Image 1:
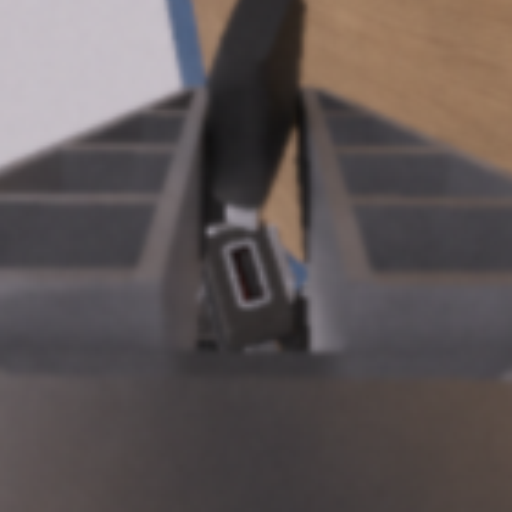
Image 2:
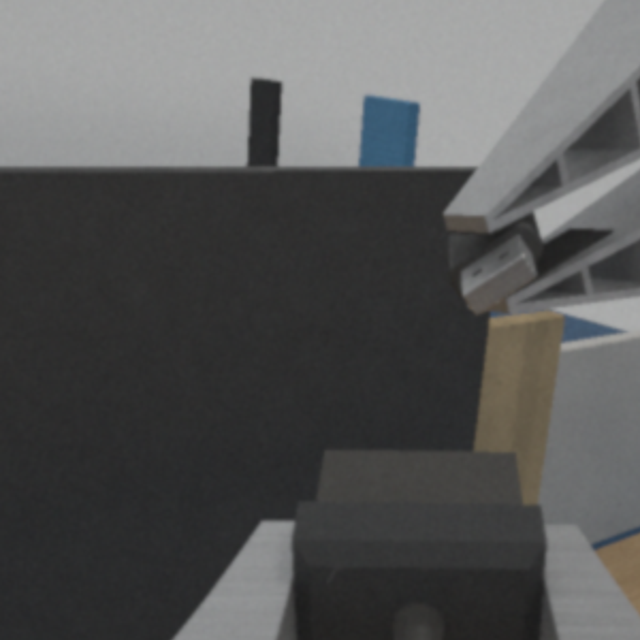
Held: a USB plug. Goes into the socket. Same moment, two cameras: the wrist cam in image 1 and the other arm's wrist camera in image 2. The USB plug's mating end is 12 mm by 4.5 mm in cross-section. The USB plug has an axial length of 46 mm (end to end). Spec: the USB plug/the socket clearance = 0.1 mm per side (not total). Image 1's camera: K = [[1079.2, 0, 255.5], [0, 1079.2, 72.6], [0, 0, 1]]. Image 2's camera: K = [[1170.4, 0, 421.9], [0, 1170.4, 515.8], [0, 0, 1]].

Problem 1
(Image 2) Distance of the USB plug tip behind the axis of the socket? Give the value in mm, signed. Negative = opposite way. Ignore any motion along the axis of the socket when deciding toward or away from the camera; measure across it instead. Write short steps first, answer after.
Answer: Image 2: leading end at (499, 286), socket at (419, 502)
Image 1: leading end at (255, 190), socket at (246, 273)
Let g be the gap along the axis, d the offset away from image 2's camera, and s the offset to the right in image 2
s ≈ 12.9 mm
In image 2 it looks 35.9 mm out along the axis: 0.49 g - 0.87 d + 0.09 s = 35.9
In image 1 it looks 1.4 mm across the axis (right is positive): 0.99 d + 0.17 s = 1.4
Solving: g = 69.5 mm, d = -0.8 mm
Final answer: -0.8

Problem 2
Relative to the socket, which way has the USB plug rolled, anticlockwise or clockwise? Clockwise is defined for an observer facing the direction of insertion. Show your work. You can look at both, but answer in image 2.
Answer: Across its leading end, its midline runs from (469, 305) to (530, 266)
Matched to the socket, that would run from (463, 285) to (536, 286)
So it's rolled about 35° clockwise
Final answer: Clockwise

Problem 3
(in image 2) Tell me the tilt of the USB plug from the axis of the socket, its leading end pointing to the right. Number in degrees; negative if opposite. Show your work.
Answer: Leading end at (499, 286)
20 mm back along its center line: (493, 249)
If it were straight, that would be at (493, 249)
The difference has a component of 0.0 px to the right
At about 5.58 px/mm, that's 0.0 / 5.58 = 0.0 mm
Its tail end leans asin(0.0 / 20) = 0° that way
Final answer: 0

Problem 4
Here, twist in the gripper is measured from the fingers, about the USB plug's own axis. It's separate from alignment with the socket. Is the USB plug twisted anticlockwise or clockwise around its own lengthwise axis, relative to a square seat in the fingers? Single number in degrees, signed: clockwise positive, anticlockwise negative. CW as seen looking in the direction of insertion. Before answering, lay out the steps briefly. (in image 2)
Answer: Across its leading end, its midline runs from (469, 305) to (530, 266)
Square in the fingers, that would run from (464, 295) to (535, 276)
So it's rolled about 19° clockwise
Final answer: +19

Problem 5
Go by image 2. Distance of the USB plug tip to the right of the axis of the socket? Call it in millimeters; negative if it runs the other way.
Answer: +12.9

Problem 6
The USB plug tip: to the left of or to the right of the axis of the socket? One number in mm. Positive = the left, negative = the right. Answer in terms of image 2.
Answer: -12.9

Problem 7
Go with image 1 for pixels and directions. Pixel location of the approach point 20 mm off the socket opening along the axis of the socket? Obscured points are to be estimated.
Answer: (246, 236)

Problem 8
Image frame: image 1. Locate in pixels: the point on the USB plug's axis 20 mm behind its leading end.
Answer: (256, 125)

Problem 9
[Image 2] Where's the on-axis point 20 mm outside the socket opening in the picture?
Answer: (420, 426)

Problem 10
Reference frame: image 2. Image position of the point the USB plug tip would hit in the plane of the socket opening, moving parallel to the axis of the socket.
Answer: (532, 488)

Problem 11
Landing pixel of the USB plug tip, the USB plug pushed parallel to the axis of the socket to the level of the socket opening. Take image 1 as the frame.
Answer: (254, 334)

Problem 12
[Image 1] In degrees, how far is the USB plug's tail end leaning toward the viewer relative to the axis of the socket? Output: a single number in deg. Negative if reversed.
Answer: 0
